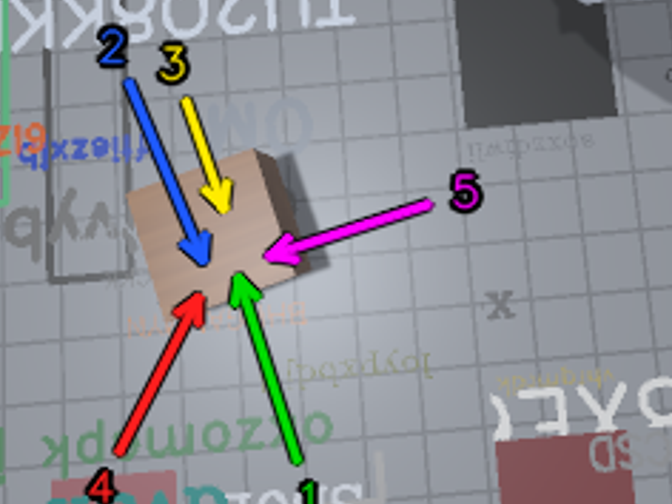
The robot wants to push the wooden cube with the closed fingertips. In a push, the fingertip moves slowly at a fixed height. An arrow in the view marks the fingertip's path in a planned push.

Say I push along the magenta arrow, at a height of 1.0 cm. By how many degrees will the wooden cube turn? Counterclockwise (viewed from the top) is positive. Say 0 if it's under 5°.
-18
